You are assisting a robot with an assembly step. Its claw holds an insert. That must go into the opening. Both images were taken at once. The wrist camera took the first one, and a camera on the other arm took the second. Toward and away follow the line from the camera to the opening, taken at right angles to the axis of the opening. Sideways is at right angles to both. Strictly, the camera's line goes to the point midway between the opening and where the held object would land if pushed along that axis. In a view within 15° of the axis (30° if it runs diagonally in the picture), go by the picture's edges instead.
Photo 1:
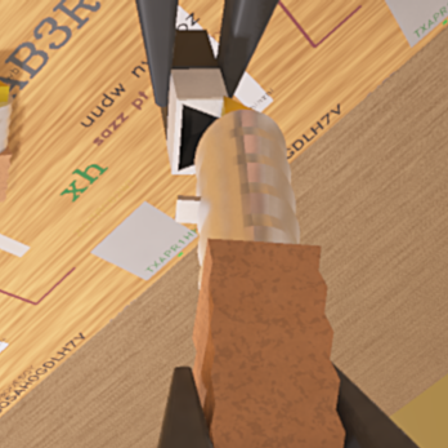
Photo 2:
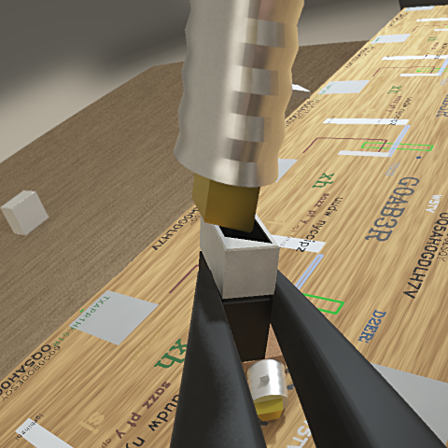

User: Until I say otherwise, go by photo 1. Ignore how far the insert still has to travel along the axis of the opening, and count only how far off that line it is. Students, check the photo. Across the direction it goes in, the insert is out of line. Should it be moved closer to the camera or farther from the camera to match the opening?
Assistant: Farther
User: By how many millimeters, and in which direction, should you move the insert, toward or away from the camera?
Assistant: 6.7 mm away from the camera
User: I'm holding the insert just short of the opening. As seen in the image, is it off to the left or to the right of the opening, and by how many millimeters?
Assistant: To the right, 9.8 mm
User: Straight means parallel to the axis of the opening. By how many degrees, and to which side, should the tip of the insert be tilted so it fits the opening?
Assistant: 6° to the left
